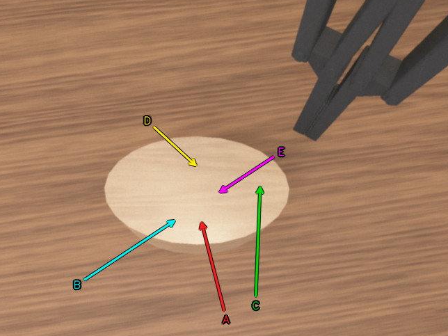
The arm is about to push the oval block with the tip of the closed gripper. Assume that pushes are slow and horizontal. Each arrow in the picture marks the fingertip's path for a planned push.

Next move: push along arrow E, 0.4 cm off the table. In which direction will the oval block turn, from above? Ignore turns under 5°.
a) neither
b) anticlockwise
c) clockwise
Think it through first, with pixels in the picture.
The push goes from [273, 157] to [220, 191].
In the picture, it goes mostly left.
The center of mass is at [196, 199]. Projected to the push's height, it's at [196, 206].
The push's line passes through the center of mass.
Pushing left, through the center of mass, slides it with almost no turn.
Answer: a
